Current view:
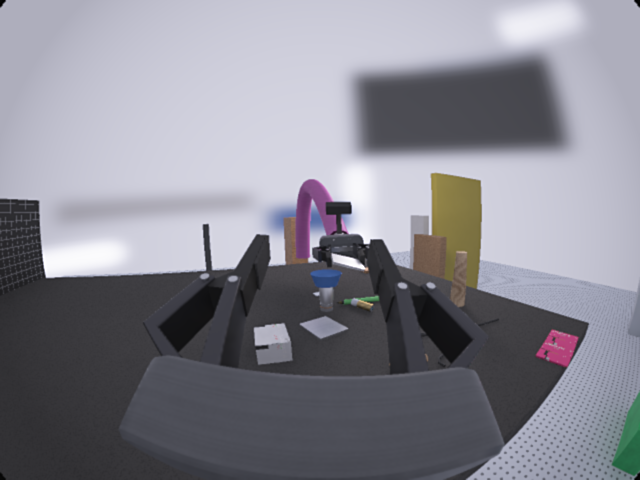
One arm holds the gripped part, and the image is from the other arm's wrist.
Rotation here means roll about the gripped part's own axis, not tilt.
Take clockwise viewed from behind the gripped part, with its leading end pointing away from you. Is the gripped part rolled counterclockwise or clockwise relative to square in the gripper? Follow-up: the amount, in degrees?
18 deg counterclockwise
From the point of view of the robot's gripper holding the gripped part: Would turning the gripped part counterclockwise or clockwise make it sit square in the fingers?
Clockwise
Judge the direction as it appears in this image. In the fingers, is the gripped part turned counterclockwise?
No
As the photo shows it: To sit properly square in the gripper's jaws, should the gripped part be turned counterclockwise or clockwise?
Counterclockwise
